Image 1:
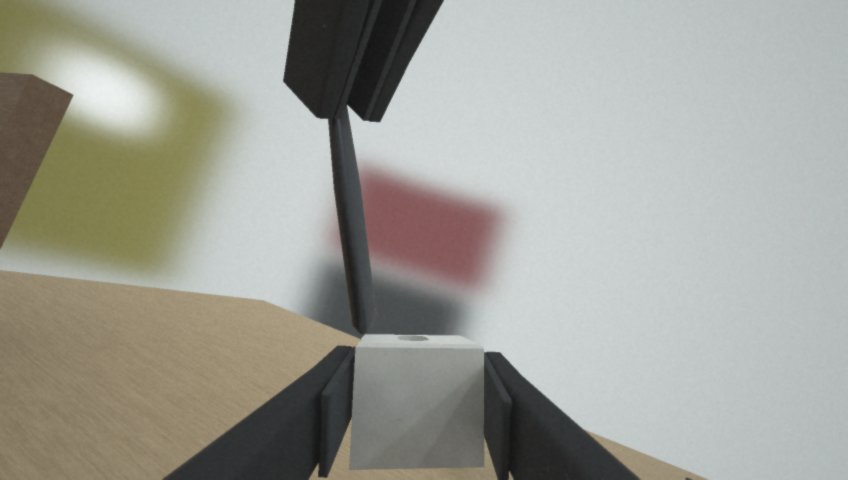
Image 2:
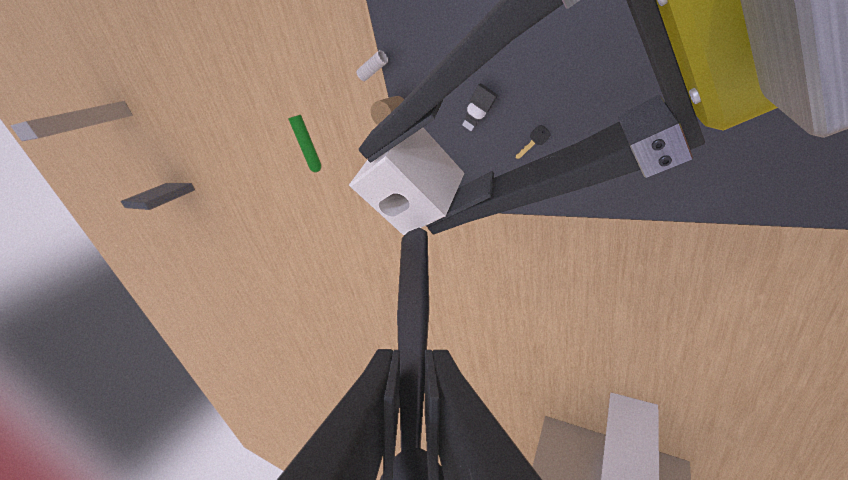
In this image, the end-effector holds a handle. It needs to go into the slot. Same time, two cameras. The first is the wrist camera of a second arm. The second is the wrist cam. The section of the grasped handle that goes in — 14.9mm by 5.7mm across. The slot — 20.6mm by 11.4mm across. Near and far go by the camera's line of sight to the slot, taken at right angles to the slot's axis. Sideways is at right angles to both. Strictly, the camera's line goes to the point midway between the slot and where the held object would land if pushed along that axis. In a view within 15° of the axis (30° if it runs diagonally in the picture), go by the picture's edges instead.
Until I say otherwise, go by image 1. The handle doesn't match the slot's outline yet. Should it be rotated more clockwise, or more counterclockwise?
It should be rotated more counterclockwise.

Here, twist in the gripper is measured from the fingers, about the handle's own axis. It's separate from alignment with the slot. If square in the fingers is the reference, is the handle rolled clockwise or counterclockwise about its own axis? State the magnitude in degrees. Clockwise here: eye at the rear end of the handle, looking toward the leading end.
28° counterclockwise

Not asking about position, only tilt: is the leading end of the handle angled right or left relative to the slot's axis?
Right

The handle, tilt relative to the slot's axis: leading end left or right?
Right

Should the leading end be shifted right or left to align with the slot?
Right

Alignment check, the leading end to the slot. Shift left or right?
Right

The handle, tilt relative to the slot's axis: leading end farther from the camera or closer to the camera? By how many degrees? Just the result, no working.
20° farther

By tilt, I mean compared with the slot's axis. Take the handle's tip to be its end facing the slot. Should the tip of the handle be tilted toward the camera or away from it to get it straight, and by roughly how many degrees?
Toward the camera, 20°
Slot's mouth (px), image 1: x=412, y=338
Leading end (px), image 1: x=365, y=328
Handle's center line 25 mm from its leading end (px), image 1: x=357, y=264
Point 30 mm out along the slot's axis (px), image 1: x=414, y=259
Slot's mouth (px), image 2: x=393, y=205
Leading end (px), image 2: x=414, y=231
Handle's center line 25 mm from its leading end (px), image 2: x=413, y=265
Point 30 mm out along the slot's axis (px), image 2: x=369, y=247
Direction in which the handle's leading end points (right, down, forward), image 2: [-0.01, -0.66, 0.75]
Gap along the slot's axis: 3.1 mm
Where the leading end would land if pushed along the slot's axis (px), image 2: x=416, y=227
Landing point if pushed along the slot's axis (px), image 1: x=365, y=337

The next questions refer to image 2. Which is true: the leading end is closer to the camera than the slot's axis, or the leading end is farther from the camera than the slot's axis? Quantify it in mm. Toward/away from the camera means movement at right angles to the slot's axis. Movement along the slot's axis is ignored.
7.3 mm farther

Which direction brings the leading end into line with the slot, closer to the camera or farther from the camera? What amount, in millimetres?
7.3 mm closer

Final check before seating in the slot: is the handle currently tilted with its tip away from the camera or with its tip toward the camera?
It is tilted with its tip 15° away from the camera.

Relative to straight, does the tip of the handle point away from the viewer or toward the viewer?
away
